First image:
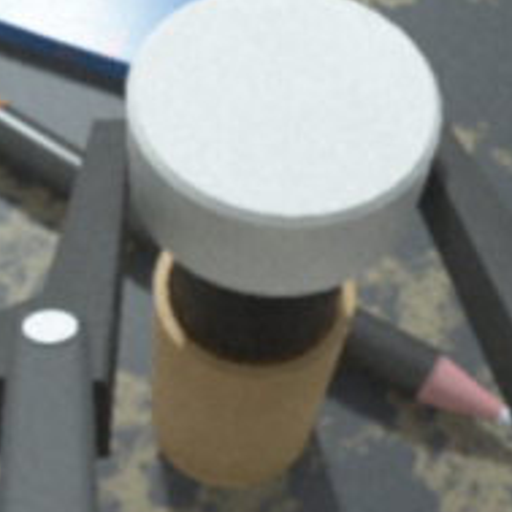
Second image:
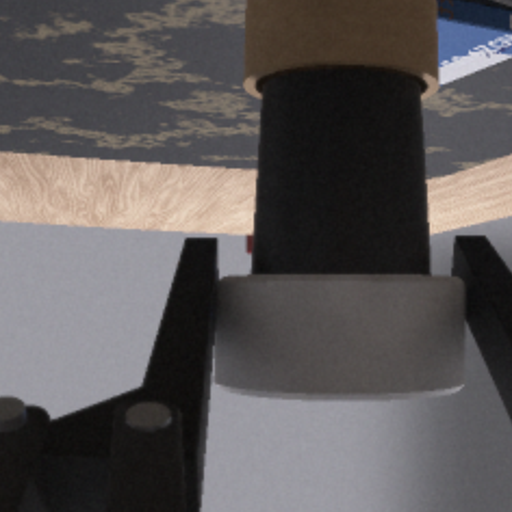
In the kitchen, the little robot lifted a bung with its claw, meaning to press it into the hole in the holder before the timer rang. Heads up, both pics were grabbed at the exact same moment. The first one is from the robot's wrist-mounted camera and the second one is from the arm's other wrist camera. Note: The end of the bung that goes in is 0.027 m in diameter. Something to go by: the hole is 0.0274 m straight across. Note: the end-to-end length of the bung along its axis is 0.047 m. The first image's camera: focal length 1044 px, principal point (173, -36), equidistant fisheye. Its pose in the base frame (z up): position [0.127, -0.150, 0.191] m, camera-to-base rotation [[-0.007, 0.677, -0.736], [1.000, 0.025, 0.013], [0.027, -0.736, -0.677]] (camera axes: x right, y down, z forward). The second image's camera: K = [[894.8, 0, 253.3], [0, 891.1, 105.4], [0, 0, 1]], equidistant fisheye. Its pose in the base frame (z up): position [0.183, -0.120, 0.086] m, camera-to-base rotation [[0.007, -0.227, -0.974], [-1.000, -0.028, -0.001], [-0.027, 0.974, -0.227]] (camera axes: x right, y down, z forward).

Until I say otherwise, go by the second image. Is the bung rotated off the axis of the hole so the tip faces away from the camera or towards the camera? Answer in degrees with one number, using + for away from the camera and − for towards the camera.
0.0
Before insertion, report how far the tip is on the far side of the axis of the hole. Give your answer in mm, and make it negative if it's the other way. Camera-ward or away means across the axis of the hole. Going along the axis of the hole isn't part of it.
0.1
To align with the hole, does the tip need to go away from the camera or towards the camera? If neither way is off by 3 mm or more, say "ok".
ok
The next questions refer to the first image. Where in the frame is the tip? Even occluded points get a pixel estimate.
(255, 286)
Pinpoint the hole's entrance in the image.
(255, 287)
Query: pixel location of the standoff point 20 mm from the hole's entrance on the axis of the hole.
(268, 216)
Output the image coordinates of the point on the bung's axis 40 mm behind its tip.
(281, 124)
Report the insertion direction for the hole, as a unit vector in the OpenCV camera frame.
[-0.03, 0.74, 0.68]
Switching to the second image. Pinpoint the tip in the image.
(341, 89)
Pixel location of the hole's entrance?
(341, 88)
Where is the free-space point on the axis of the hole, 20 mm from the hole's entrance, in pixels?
(340, 214)
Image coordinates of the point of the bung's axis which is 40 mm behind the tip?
(340, 345)
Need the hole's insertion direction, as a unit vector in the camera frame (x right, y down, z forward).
[0.03, -0.97, 0.23]
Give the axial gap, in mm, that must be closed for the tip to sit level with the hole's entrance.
0.3 mm
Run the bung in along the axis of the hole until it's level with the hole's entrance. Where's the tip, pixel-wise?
(341, 88)
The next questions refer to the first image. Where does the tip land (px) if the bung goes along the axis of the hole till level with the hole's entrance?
(255, 286)
